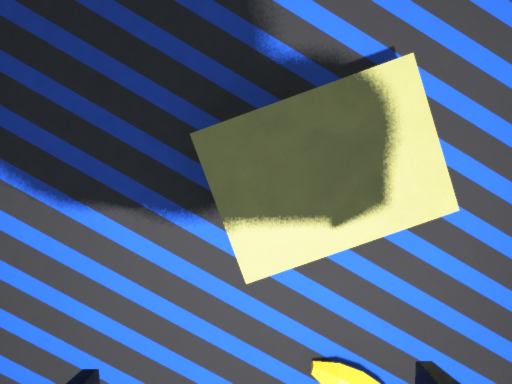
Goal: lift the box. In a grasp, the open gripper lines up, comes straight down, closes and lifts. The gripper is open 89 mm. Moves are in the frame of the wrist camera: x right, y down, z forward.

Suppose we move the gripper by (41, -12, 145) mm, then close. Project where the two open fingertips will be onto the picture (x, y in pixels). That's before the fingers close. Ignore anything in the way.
(250, 255) and (389, 252)

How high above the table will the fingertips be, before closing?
16 mm

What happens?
A finger hits the box on the way in.

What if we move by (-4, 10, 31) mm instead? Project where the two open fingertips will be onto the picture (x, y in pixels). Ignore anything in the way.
(122, 369) and (370, 363)

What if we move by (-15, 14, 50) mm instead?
(109, 356) and (329, 351)
